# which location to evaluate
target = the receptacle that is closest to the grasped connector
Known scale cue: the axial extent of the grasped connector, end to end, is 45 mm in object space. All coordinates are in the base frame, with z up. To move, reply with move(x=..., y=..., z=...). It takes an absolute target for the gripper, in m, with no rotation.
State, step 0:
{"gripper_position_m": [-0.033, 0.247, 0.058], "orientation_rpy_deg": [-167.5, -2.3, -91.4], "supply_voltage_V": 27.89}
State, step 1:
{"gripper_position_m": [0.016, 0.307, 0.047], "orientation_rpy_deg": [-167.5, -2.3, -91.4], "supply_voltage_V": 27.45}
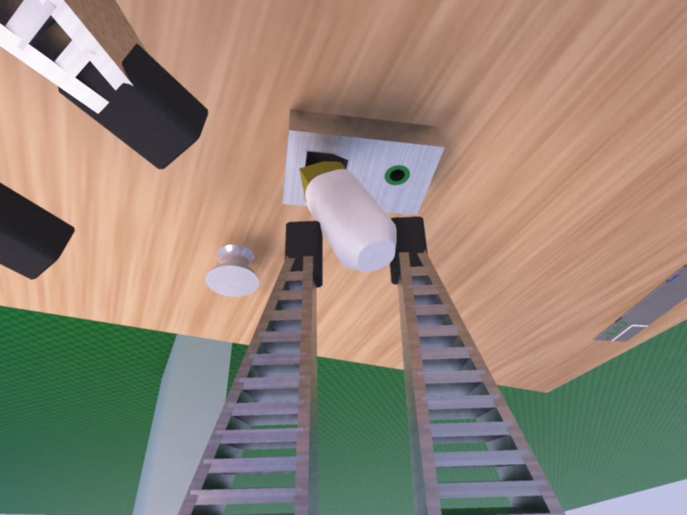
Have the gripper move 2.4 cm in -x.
move(x=-0.008, y=0.307, z=0.047)
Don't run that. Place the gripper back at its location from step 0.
move(x=-0.033, y=0.247, z=0.058)
